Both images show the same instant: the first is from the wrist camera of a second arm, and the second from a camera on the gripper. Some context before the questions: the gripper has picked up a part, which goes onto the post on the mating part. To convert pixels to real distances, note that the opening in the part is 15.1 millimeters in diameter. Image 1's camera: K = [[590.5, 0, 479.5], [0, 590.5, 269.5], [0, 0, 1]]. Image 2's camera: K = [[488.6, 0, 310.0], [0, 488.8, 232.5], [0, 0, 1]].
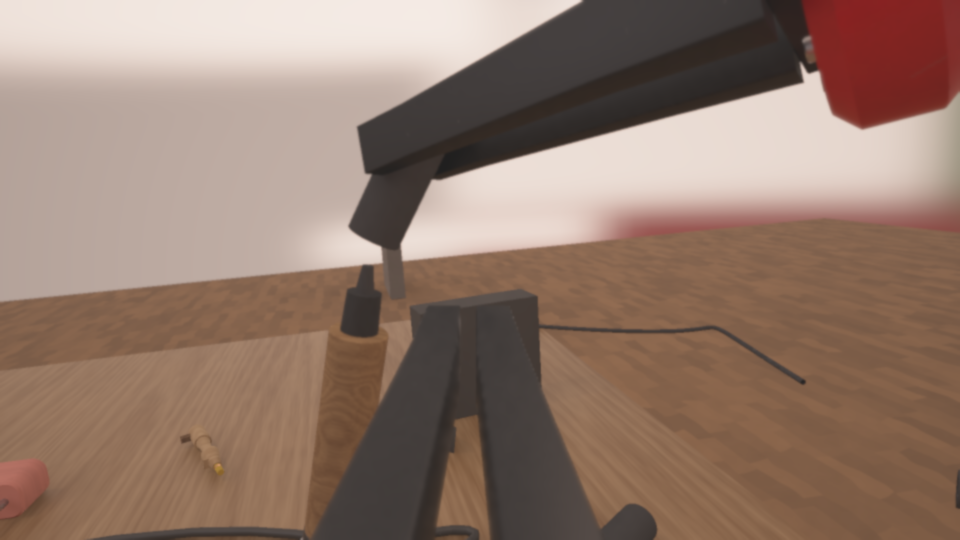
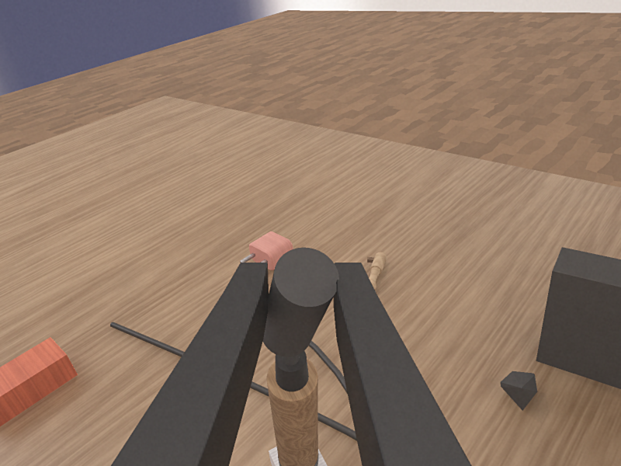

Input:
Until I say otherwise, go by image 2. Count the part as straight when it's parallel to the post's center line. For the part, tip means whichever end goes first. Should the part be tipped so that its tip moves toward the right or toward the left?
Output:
Its tip should move toward the right.
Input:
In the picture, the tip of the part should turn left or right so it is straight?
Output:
right
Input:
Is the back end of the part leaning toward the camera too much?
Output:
Yes
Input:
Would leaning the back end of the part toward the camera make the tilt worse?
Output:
Yes
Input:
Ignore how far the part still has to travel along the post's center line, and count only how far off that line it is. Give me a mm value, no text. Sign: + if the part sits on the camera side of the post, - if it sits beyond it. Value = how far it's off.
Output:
1.3
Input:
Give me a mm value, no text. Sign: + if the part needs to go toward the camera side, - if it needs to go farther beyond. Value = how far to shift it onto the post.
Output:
-1.3
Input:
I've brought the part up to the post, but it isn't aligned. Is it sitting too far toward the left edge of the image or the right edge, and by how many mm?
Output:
The left edge, 0.8 mm
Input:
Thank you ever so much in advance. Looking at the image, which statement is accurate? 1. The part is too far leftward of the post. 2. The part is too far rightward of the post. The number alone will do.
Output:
1
